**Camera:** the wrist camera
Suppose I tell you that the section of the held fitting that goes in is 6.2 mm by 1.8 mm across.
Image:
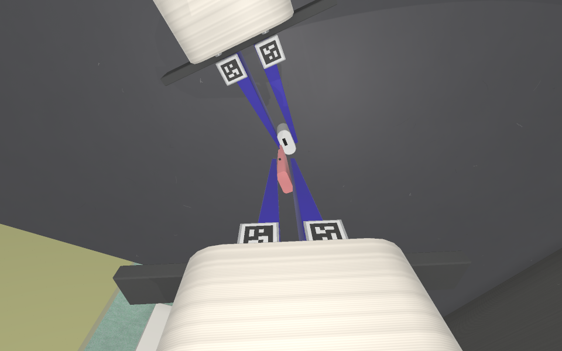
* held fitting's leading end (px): [281, 148]
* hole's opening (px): [284, 142]
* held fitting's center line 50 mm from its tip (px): [284, 178]
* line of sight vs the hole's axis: 23°
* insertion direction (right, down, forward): [-0.04, -0.52, 0.85]
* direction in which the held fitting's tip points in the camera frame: [-0.04, -0.52, 0.85]
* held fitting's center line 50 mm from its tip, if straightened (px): [284, 178]
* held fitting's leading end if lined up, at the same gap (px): [285, 146]
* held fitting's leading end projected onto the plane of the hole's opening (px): [281, 143]
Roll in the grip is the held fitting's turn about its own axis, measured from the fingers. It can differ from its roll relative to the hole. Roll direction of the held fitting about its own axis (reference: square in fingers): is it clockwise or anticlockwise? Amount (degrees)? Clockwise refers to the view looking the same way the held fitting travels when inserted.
Unclear from this view: probably between 13° anticlockwise and 49° anticlockwise. I'd look again from closer, or from another side.
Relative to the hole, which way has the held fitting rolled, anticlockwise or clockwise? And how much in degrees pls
Unclear from this view: somewhere between 6° clockwise and 31° anticlockwise. A closer look or another angle would help.
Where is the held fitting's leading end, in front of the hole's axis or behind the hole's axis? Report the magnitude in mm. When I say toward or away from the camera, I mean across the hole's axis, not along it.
behind, 0.7 mm
